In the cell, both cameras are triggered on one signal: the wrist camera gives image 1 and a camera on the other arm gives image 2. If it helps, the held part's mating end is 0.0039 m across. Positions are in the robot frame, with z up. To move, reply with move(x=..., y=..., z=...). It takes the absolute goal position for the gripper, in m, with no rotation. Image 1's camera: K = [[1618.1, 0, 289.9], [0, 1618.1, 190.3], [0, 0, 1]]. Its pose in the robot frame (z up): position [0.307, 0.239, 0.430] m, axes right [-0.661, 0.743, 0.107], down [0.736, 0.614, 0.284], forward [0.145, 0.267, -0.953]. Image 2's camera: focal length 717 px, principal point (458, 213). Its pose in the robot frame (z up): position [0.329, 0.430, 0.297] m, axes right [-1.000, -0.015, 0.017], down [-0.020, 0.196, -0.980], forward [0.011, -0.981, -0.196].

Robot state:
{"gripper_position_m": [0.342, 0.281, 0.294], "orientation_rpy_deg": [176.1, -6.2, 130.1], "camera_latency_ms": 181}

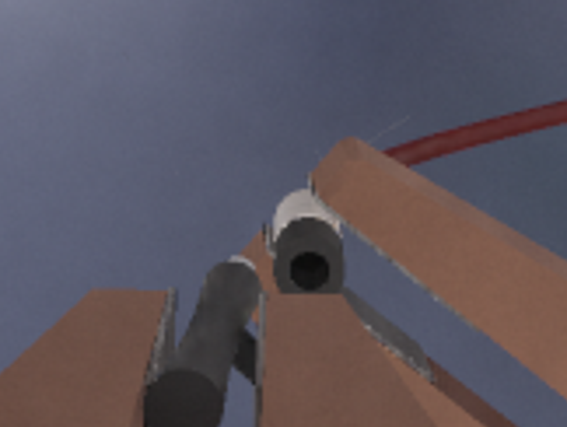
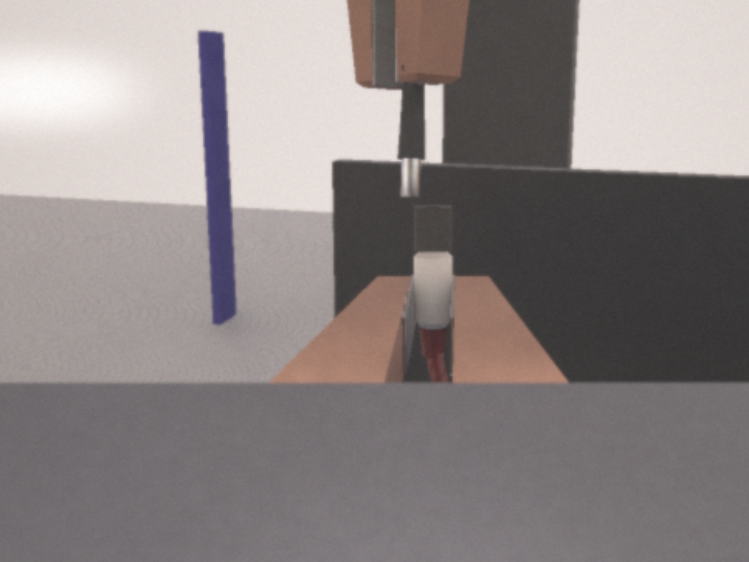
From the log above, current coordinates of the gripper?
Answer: [0.342, 0.281, 0.294]
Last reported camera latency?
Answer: 181 ms
